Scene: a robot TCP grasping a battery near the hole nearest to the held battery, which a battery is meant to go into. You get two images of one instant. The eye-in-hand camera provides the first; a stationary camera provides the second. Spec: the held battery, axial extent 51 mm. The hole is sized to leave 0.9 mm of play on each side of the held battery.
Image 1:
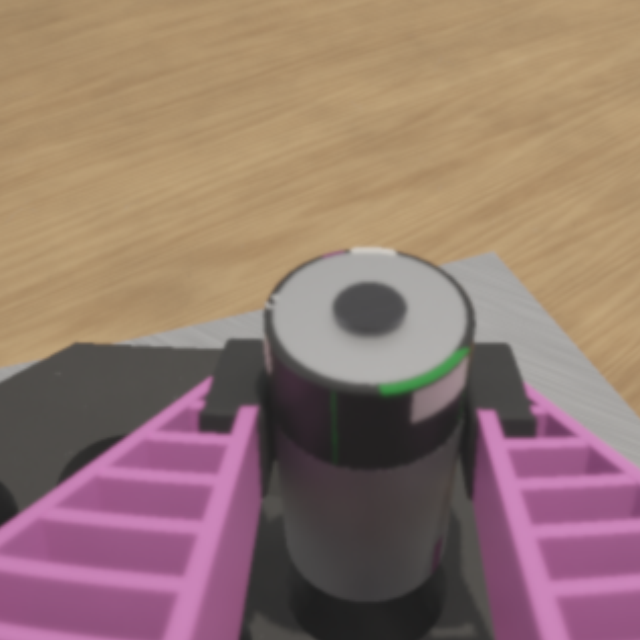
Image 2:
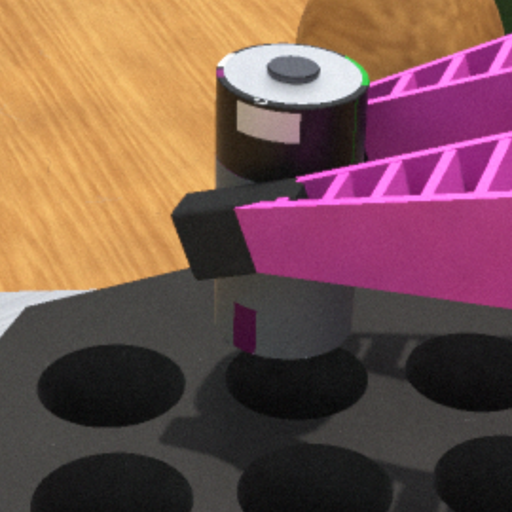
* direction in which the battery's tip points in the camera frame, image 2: [-0.10, 0.77, 0.63]
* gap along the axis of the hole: 12.2 mm
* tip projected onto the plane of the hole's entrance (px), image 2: (283, 375)
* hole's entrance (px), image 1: (366, 585)
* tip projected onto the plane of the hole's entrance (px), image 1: (366, 572)
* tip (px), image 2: (283, 322)
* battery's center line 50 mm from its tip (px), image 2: (293, 73)
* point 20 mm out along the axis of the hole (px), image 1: (366, 521)
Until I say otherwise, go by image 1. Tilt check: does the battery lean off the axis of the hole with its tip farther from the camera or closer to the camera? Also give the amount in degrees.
farther, 2 deg
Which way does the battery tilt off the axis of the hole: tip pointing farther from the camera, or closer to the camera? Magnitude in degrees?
farther, 2 deg
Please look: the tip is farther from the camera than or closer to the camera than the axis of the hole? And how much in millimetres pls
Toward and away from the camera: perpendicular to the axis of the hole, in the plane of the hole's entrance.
farther, 2.8 mm
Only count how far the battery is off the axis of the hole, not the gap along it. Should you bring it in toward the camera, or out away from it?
In toward the camera
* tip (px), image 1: (366, 534)
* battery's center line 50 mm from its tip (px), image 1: (369, 312)
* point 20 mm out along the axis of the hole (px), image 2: (297, 289)
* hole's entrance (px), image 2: (296, 377)
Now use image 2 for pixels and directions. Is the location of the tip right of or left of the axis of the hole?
left
